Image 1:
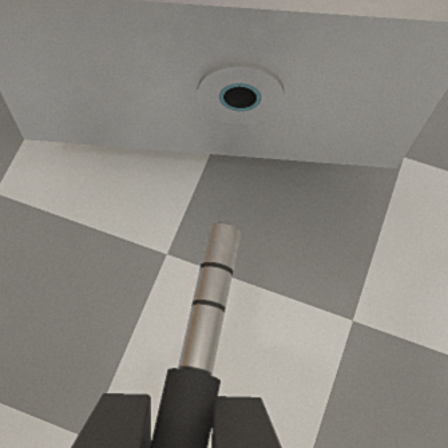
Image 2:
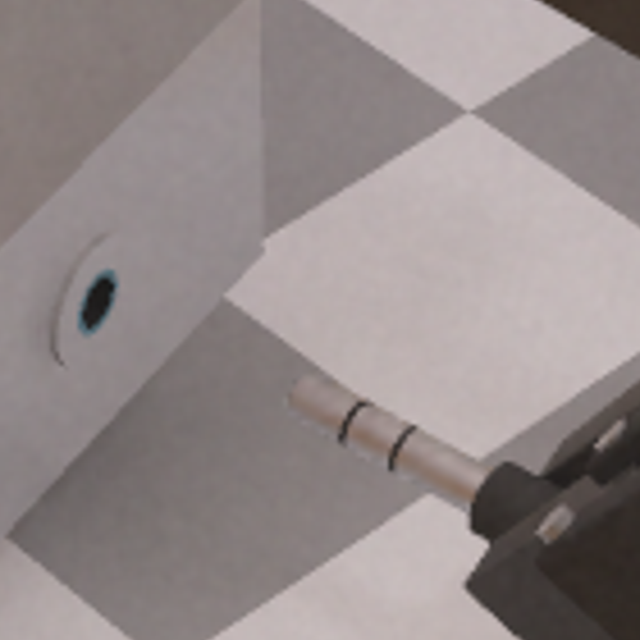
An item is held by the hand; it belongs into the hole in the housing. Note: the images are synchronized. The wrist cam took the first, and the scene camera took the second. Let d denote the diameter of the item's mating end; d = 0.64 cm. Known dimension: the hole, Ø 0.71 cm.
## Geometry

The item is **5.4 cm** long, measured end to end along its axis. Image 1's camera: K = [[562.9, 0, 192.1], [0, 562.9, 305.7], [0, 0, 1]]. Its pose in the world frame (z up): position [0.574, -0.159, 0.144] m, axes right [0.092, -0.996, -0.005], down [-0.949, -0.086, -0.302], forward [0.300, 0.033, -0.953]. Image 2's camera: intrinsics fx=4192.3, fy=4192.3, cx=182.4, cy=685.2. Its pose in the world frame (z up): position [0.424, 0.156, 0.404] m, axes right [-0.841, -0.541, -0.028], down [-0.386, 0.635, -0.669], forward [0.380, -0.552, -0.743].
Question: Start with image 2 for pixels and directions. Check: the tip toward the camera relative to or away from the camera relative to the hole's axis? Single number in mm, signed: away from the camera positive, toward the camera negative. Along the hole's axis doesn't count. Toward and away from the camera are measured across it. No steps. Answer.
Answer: -0.6
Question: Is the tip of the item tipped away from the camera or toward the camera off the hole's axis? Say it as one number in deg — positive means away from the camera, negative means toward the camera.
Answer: 4.3
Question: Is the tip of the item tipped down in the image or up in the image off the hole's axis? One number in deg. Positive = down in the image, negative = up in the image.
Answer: -5.0
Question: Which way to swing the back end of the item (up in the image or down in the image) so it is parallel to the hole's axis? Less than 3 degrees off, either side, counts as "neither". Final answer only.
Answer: up
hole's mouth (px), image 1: (240, 97)
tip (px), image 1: (225, 226)
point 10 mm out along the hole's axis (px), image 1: (236, 138)
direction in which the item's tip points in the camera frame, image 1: [0.21, -0.93, 0.29]
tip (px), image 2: (297, 391)
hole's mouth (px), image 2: (97, 302)
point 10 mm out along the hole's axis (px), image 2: (164, 330)
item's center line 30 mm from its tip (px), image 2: (493, 498)
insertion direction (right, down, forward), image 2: [-0.84, -0.39, 0.38]
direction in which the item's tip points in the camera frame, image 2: [-0.77, -0.46, 0.44]
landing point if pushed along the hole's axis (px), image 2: (94, 305)
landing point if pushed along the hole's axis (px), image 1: (236, 97)
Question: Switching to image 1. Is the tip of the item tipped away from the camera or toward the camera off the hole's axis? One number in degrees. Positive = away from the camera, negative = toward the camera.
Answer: 0.0
